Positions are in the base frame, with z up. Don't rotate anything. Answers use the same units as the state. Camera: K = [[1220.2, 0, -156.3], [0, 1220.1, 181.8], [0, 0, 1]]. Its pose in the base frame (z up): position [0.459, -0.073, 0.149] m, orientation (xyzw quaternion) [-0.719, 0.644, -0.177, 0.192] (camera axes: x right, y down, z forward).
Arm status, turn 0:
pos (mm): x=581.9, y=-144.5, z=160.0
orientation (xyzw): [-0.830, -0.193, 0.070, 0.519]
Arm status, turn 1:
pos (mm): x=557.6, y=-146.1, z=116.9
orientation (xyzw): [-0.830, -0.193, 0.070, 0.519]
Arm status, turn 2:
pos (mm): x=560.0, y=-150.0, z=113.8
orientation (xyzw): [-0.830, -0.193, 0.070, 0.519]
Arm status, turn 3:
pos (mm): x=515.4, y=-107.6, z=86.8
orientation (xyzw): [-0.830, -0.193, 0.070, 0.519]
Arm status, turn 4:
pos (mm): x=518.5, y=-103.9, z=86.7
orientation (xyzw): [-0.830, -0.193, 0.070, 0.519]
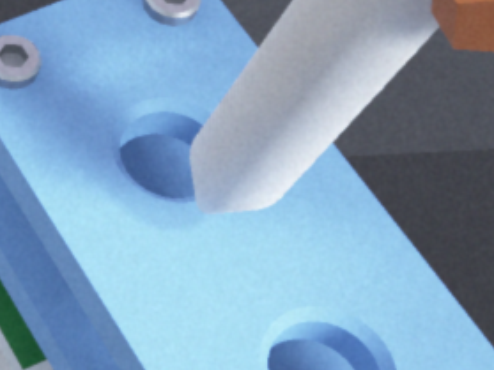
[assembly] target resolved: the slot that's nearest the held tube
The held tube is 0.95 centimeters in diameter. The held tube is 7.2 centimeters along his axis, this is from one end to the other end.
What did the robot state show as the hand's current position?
x=518.5, y=-103.9, z=86.7

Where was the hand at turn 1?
x=557.6, y=-146.1, z=116.9

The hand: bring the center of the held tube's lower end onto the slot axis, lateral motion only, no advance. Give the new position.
x=526.3, y=-101.3, z=86.7
